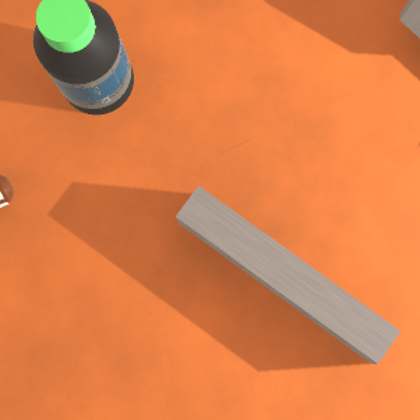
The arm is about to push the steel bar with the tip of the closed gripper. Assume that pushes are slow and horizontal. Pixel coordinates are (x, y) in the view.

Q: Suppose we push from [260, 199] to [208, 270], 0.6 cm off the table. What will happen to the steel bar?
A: It slides, and turns counterclockwise by about 30° (seen from above).
